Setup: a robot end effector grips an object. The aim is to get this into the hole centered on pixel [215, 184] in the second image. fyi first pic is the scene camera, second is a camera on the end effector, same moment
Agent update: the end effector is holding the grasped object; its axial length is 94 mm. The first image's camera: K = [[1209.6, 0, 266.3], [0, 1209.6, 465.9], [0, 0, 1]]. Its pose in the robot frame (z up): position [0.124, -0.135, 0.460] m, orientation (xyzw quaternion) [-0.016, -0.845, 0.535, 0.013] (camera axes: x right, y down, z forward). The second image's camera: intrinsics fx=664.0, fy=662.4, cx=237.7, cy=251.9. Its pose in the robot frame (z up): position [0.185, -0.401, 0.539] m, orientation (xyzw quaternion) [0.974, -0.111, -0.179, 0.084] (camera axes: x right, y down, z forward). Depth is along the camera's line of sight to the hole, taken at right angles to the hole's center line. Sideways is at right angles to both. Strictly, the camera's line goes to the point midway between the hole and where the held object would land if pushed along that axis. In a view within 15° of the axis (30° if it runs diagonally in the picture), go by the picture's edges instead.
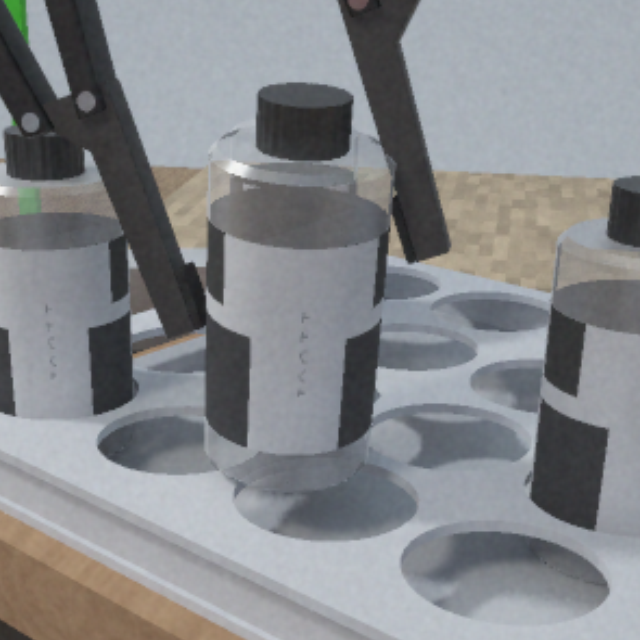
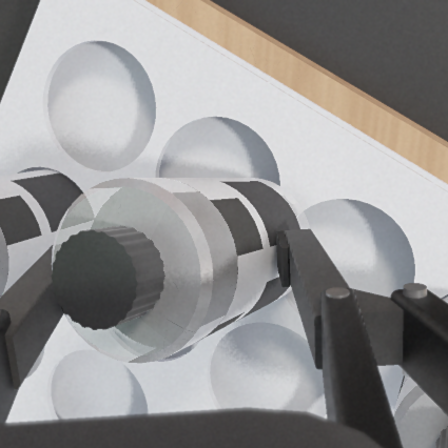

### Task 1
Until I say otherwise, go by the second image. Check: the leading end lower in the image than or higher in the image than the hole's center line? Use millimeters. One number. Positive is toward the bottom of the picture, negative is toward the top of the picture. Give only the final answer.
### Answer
23

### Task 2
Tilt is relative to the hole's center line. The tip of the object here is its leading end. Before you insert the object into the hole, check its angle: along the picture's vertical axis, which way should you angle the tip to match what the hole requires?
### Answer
Up

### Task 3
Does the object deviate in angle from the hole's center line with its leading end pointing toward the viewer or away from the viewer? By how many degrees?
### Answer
Toward, 1°

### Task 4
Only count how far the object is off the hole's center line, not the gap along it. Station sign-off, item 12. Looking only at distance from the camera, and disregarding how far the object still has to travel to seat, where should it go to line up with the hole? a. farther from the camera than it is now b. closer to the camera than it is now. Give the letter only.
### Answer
a

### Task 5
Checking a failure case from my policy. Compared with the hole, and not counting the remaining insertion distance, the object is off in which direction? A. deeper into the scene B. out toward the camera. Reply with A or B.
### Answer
B
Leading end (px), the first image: (286, 452)
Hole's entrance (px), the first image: (325, 496)
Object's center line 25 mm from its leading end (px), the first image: (290, 368)
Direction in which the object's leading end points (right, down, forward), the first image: [-0.04, 0.85, 0.52]
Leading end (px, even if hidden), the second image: (251, 241)
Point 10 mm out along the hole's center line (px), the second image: (204, 188)
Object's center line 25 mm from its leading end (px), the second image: (222, 248)
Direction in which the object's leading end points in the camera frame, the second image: [0.38, -0.10, 0.92]
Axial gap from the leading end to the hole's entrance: 2 mm
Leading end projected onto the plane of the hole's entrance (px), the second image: (254, 240)
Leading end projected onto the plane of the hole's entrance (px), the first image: (286, 460)

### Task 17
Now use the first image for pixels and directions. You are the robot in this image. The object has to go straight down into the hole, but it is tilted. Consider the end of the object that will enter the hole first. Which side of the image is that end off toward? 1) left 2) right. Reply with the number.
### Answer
1

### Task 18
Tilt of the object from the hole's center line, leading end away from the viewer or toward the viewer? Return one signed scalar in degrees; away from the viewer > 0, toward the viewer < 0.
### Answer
6

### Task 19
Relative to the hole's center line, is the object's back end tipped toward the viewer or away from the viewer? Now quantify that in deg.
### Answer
Toward, 6°

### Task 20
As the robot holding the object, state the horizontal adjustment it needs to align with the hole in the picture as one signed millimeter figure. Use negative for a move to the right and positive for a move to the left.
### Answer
-10 mm
